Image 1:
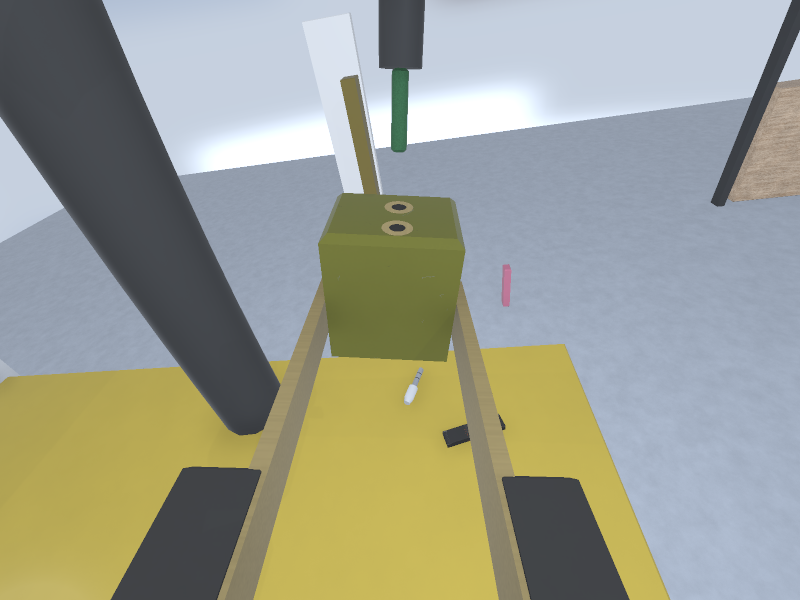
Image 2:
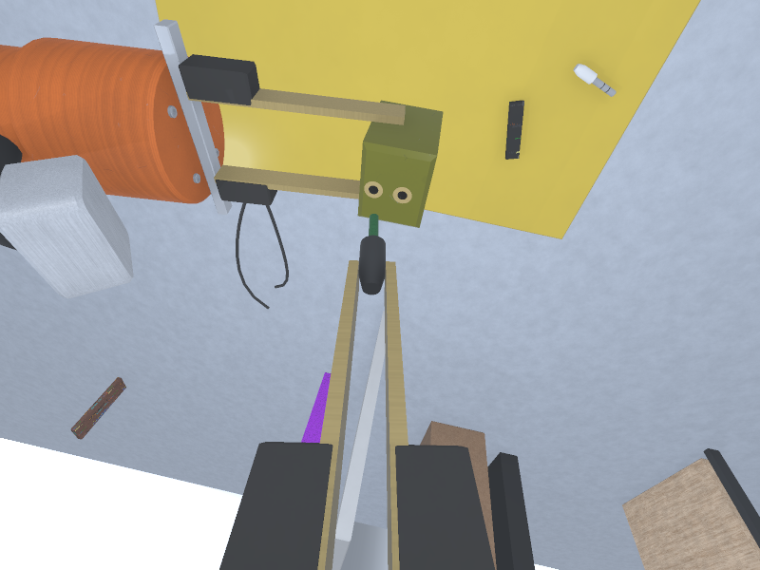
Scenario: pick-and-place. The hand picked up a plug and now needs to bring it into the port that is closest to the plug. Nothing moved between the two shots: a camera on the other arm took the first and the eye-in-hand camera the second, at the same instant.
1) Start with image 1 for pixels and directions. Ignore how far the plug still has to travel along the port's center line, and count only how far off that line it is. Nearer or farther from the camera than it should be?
farther
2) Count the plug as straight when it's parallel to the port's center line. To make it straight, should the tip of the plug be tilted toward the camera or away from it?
The tip should be tilted 9° away from the camera.
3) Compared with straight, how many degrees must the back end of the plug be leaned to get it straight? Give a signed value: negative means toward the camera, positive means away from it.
-9°
